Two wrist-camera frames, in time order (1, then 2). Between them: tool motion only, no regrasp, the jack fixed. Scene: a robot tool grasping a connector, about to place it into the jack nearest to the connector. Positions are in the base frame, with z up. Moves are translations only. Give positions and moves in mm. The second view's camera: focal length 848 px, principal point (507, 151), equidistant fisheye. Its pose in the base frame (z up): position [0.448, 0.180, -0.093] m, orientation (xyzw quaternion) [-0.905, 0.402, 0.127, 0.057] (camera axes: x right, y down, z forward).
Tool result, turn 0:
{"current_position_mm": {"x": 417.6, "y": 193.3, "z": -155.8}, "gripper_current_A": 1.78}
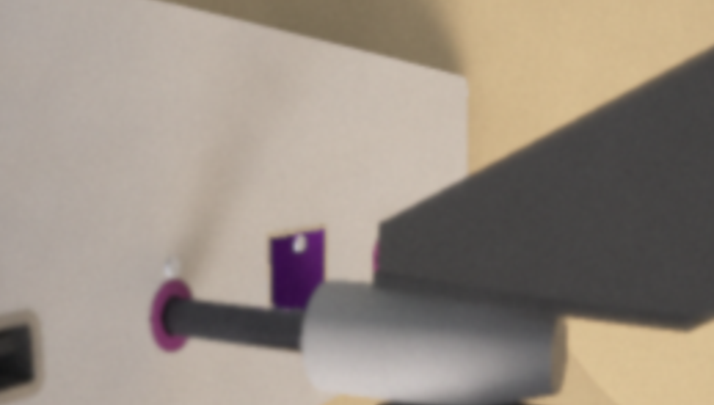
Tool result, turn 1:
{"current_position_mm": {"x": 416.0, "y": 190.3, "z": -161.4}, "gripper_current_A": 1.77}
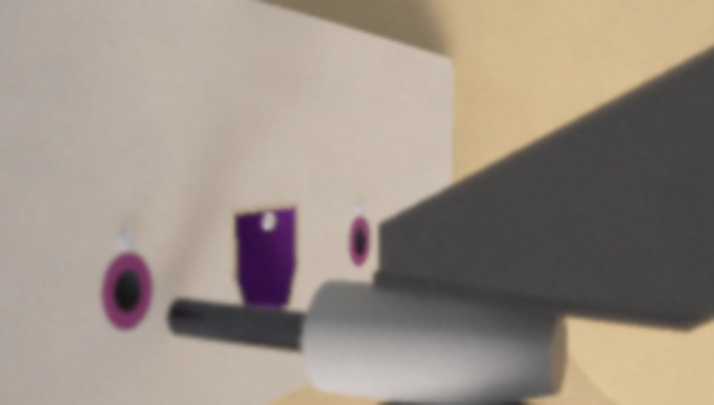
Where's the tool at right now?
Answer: {"x": 416.0, "y": 190.3, "z": -161.4}
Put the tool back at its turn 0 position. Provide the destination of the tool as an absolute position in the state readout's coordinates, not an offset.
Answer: {"x": 417.6, "y": 193.3, "z": -155.8}
